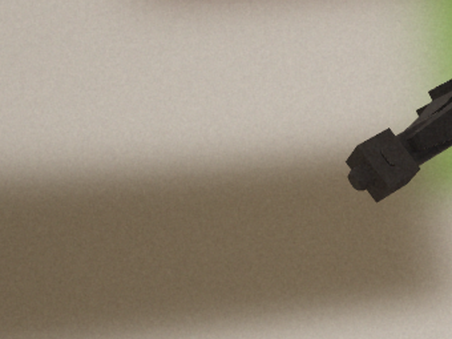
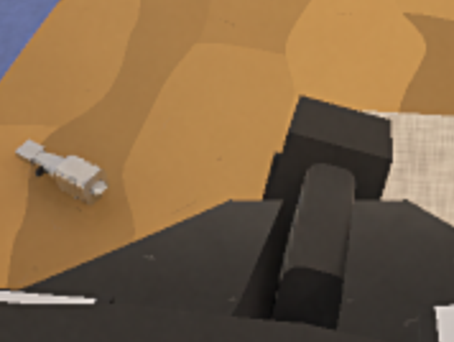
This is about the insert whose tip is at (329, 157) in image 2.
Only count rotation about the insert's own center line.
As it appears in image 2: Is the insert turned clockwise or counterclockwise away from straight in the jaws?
Clockwise
